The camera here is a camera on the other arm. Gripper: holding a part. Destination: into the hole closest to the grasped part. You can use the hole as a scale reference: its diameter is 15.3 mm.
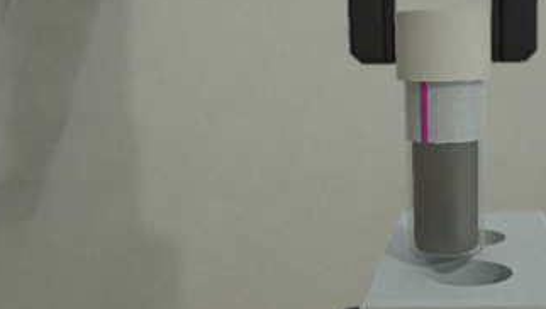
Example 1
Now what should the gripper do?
Shift the part 3.9 mm right and 7.2 mm to the near side. Then guide it straight in.
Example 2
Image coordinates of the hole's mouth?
(468, 272)
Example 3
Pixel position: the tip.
(446, 250)
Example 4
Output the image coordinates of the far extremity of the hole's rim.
(468, 260)
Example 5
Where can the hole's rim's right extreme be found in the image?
(512, 271)
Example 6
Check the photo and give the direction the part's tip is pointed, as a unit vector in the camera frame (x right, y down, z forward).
[0.01, 0.98, 0.18]
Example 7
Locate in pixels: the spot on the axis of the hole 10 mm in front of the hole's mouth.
(468, 216)
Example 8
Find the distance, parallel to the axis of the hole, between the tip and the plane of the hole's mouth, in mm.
1.9 mm
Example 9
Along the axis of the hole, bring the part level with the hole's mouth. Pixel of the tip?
(446, 261)
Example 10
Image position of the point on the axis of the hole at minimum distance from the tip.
(468, 261)
